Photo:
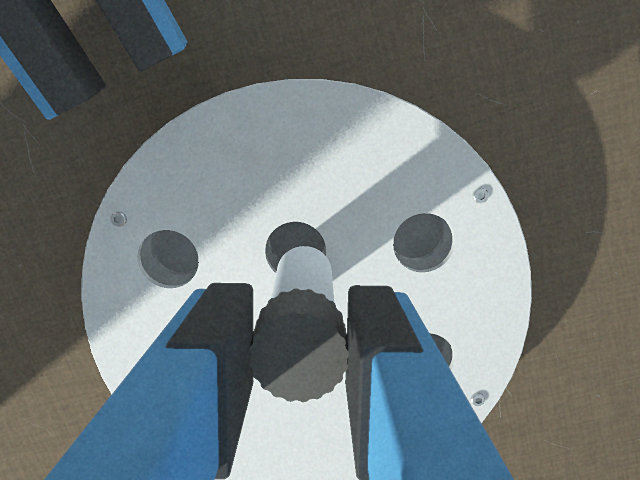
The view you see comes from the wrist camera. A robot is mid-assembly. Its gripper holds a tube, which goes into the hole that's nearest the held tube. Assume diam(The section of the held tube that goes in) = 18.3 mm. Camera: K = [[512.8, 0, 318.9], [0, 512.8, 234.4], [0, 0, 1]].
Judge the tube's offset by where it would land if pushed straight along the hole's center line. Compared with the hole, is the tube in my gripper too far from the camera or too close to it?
It's too far from the camera.
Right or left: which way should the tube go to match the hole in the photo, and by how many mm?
Left, 3.7 mm
